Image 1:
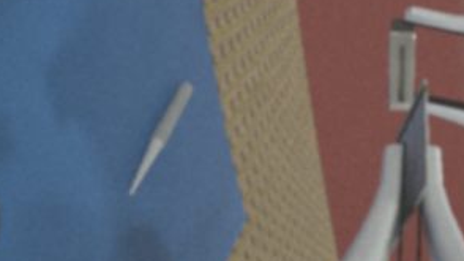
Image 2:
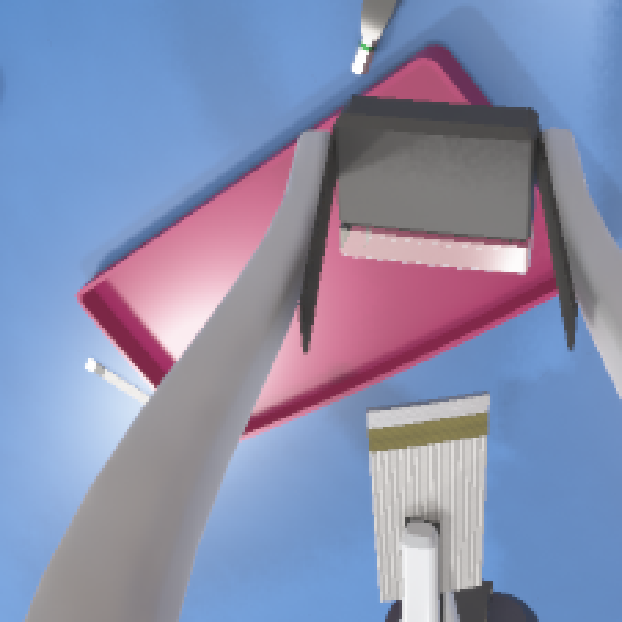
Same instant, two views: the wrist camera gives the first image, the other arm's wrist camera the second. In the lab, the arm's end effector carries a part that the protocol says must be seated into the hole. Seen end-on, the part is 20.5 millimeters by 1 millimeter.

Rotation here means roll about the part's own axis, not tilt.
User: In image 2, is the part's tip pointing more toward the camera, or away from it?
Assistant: Toward
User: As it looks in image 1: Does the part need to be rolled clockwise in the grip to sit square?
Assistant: No
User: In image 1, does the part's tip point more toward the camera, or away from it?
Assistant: Away
